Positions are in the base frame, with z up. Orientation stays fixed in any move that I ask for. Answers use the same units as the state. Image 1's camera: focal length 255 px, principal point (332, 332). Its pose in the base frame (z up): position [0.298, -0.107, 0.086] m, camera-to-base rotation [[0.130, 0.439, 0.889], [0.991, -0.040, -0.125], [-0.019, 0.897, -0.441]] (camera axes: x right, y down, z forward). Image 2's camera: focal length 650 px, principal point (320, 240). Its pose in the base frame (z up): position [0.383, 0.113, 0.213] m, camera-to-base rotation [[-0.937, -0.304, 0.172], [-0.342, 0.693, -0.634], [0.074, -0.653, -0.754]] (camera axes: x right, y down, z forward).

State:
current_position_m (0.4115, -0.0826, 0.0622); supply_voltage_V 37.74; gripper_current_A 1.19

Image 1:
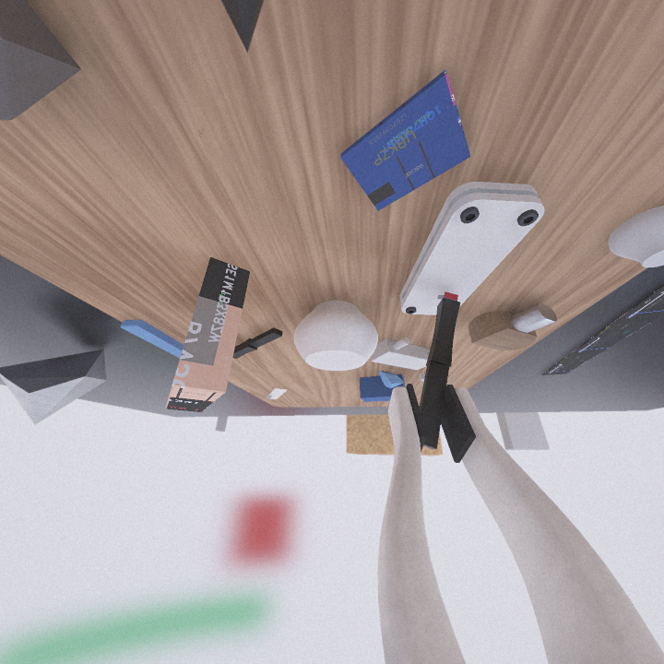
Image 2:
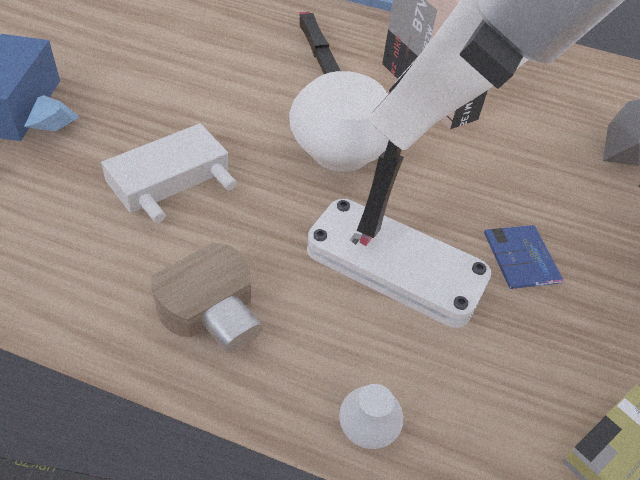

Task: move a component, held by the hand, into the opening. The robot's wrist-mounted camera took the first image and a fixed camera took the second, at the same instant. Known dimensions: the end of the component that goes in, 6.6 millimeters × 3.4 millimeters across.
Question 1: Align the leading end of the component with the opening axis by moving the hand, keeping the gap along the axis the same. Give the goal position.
(0.4159, -0.0846, 0.0622)
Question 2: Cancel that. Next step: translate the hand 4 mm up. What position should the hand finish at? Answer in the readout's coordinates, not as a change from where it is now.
(0.4115, -0.0826, 0.0662)
